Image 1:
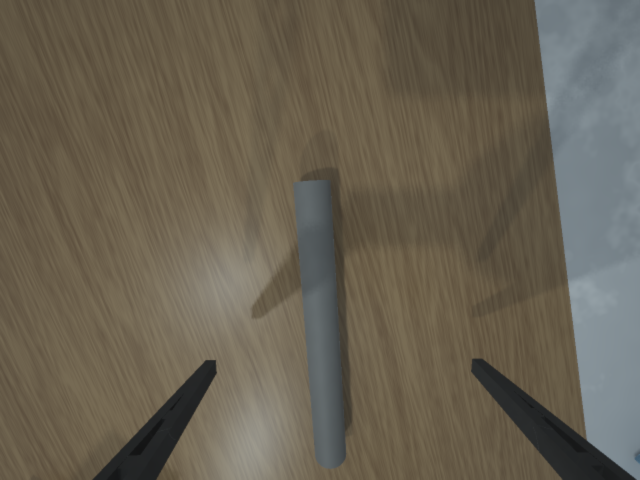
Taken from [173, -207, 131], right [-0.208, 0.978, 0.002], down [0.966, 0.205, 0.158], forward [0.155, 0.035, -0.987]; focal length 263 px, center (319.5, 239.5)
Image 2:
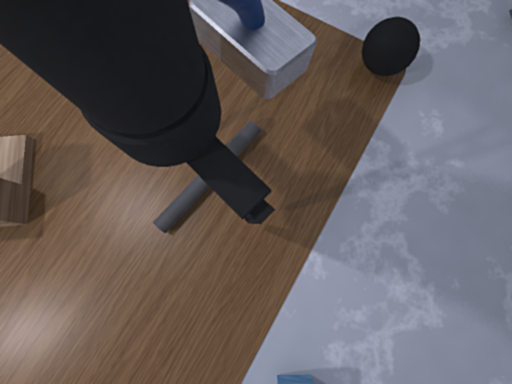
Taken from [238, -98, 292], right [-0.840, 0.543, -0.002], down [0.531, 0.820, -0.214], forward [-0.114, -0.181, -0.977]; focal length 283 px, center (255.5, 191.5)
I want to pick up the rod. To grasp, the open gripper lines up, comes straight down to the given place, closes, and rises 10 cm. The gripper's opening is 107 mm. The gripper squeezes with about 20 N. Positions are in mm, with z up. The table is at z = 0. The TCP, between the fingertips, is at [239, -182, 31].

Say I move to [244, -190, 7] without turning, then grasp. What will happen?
It's held firmly, and lifts cleanly.
